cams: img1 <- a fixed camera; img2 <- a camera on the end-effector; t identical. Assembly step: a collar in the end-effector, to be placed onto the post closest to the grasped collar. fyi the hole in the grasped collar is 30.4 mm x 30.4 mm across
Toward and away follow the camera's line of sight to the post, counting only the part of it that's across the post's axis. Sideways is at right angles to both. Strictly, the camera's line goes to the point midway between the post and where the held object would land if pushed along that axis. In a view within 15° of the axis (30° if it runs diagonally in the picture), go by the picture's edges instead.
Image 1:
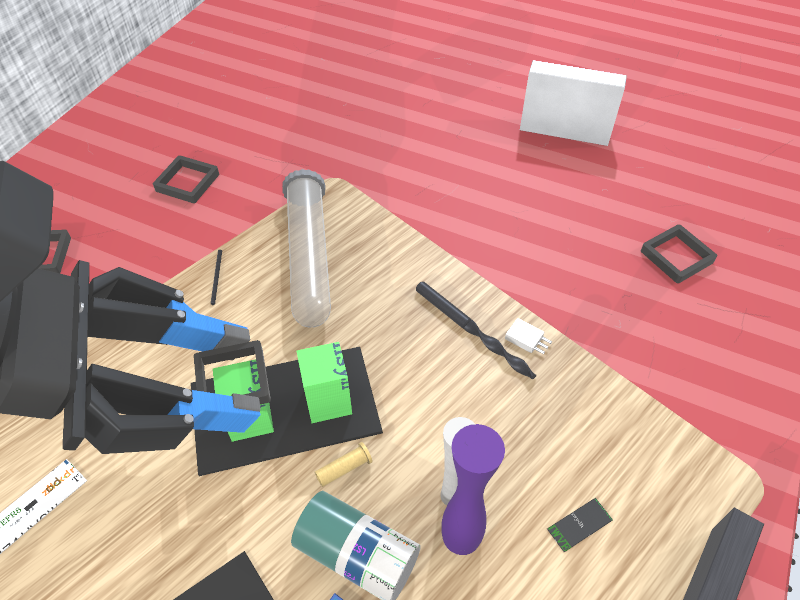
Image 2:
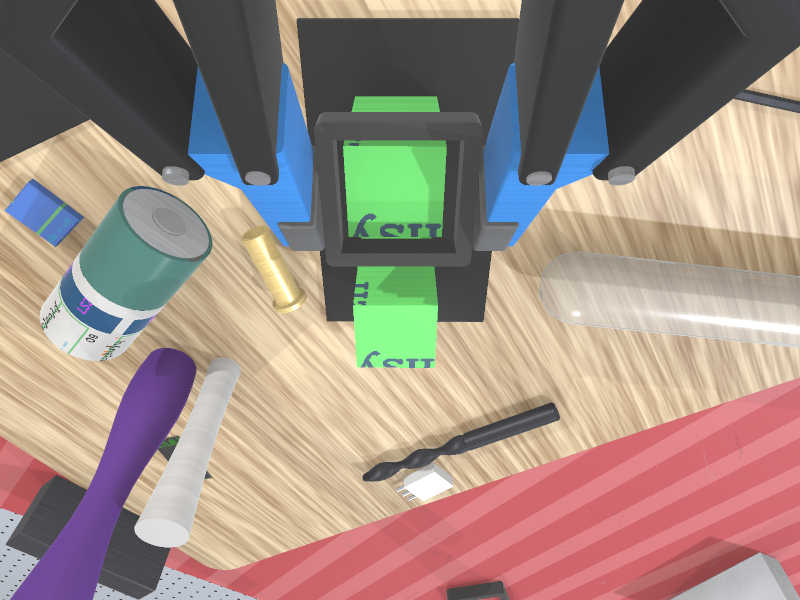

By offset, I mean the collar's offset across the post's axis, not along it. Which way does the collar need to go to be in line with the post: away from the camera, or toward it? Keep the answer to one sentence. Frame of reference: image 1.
It needs to go toward the camera.
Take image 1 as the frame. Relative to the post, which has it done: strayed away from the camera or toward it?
away
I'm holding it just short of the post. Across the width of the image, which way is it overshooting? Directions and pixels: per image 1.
To the left.
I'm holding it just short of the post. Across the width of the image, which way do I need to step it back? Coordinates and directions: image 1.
To the right.
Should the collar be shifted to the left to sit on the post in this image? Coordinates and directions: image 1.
No
